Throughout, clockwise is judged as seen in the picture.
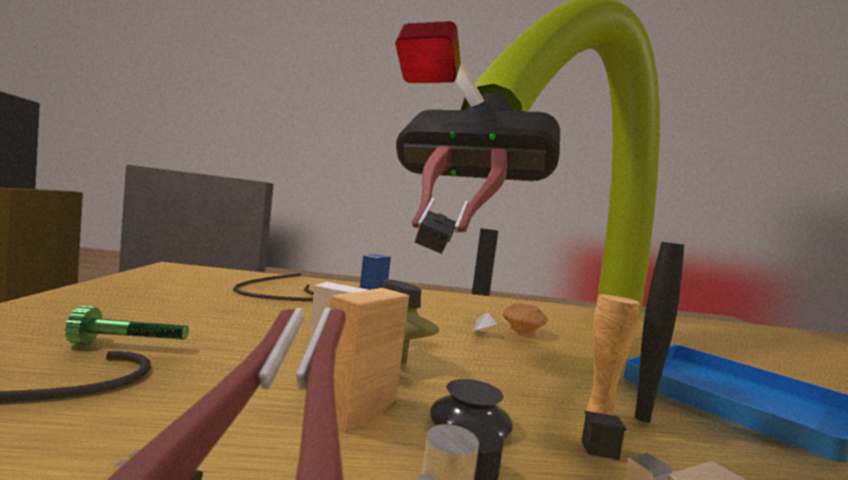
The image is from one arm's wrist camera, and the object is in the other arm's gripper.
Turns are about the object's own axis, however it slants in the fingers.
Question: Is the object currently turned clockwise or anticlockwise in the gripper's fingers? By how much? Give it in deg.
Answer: Clockwise, 19 degrees
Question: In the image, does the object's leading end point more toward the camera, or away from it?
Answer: Toward
